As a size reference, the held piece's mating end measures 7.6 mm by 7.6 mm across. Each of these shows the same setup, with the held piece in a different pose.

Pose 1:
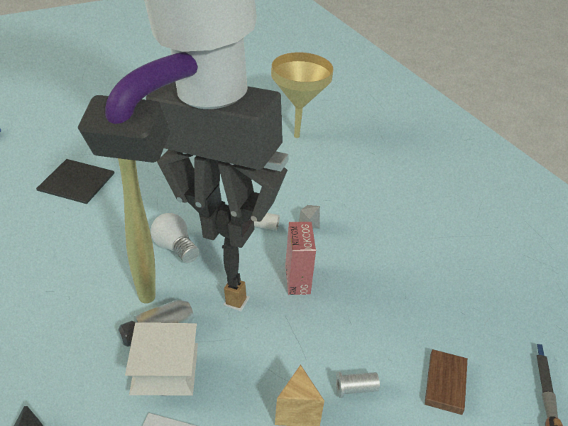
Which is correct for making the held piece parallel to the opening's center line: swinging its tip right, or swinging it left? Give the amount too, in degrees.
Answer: 0 degrees
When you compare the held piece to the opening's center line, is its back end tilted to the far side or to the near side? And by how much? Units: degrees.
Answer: 0 degrees
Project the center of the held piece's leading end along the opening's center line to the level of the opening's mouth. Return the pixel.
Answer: (234, 284)
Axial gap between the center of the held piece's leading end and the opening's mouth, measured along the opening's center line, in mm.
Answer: 2.3 mm

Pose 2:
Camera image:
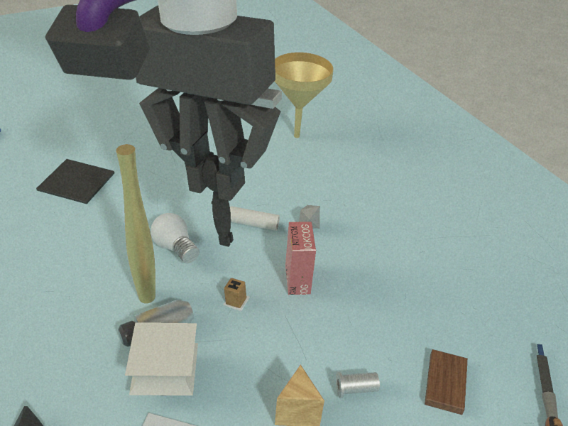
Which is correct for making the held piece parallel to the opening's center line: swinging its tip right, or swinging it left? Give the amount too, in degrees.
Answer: 2 degrees left
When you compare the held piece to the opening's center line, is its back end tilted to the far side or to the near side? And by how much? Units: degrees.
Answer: 1 degree to the near side
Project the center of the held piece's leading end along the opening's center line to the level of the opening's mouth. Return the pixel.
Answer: (232, 288)
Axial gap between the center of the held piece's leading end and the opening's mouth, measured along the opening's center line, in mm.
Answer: 48.6 mm

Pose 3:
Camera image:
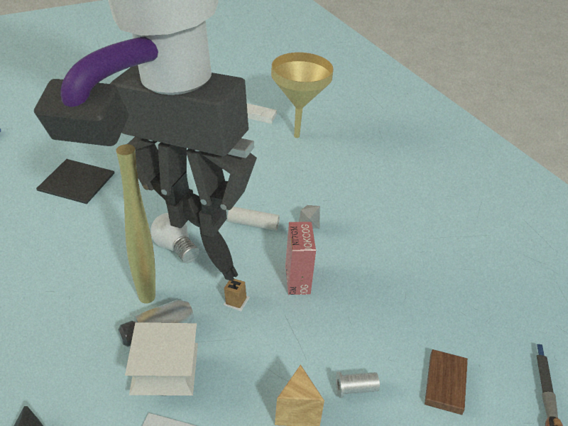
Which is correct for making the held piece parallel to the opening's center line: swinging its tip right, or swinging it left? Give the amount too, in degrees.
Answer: 18 degrees left
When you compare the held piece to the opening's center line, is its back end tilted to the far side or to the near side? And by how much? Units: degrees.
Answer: 12 degrees to the far side
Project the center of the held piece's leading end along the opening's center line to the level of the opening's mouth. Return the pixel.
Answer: (233, 289)
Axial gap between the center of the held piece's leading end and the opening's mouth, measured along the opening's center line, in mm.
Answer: 13.4 mm

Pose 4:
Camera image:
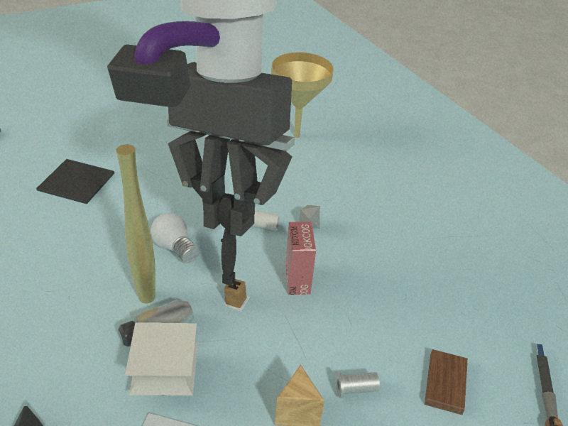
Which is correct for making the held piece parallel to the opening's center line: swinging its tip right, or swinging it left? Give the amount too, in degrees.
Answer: 6 degrees right
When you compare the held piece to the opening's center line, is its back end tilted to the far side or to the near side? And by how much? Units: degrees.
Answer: 11 degrees to the far side
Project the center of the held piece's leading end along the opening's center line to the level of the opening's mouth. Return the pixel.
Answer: (229, 283)
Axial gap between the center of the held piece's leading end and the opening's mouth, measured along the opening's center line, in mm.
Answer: 1.5 mm
